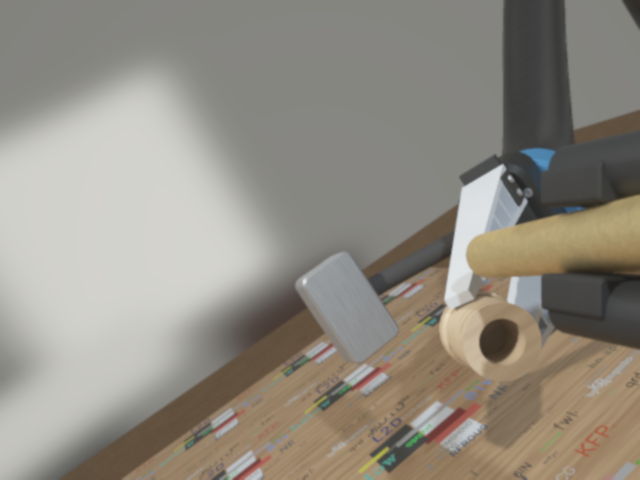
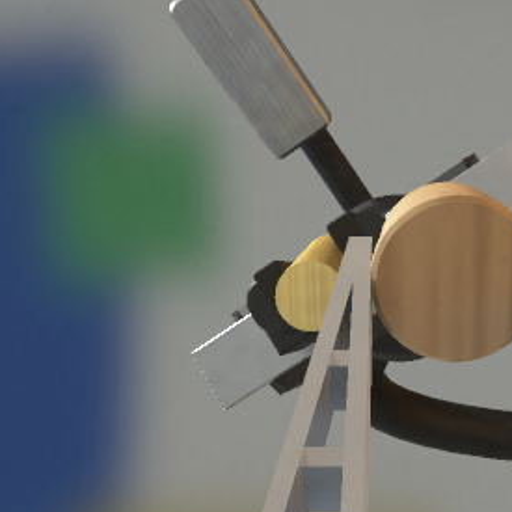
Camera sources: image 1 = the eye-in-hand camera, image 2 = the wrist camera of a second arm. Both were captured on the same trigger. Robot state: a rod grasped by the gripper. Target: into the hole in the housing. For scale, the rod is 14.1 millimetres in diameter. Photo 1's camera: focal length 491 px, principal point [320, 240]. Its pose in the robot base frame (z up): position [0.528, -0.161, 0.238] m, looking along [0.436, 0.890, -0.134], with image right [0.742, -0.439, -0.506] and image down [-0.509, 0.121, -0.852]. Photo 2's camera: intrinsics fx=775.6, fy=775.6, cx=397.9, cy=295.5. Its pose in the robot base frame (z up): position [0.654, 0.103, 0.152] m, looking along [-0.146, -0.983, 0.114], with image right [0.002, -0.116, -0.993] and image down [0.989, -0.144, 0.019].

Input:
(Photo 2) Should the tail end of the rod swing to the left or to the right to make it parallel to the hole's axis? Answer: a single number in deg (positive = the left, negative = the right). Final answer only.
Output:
-1
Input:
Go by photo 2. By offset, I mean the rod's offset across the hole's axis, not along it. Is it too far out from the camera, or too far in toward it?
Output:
Too far out from the camera, 10.8 mm.
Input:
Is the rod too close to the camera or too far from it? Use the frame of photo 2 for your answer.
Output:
Too far
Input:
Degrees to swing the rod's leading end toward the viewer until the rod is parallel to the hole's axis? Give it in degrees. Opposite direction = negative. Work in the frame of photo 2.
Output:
-9
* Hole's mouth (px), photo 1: [502, 342]
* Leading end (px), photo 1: [487, 255]
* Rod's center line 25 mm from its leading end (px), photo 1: [531, 249]
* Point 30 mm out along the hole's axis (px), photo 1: [546, 366]
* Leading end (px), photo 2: [310, 296]
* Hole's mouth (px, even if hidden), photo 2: [445, 247]
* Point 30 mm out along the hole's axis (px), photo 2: [434, 217]
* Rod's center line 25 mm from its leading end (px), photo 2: [318, 280]
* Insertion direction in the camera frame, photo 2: [0.03, 0.29, -0.96]
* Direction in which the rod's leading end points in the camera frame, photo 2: [0.04, 0.14, -0.99]
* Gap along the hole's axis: 3.0 mm
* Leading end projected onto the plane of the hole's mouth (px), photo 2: [309, 301]
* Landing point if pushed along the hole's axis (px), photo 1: [483, 255]
